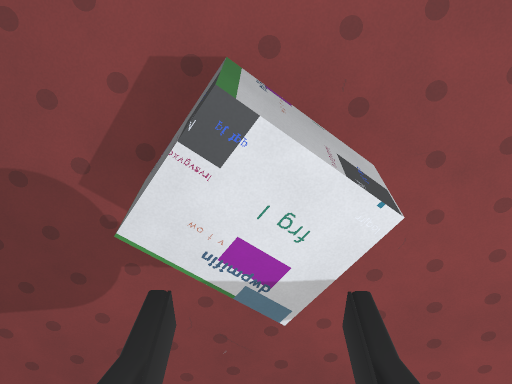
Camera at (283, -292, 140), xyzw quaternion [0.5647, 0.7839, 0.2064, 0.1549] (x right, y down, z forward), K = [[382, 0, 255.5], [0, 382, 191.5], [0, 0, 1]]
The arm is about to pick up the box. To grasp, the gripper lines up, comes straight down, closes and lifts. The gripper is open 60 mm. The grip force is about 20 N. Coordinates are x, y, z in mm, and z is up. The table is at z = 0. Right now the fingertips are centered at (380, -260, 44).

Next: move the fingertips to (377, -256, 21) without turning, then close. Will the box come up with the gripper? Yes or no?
No

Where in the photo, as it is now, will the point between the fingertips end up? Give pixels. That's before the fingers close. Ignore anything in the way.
(269, 261)

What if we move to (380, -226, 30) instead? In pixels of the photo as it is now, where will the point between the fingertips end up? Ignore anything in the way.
(341, 300)

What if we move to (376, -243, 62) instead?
(315, 356)

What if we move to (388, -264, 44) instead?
(239, 321)

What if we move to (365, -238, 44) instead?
(334, 293)
